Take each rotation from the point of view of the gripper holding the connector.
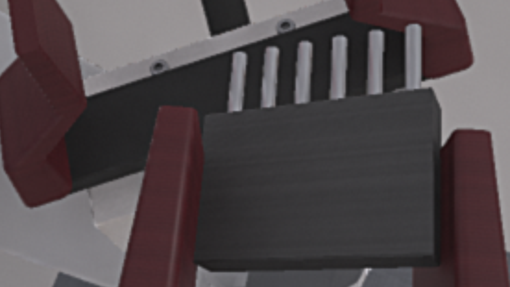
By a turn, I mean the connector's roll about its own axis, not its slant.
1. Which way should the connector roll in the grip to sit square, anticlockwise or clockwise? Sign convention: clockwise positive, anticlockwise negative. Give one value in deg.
+25
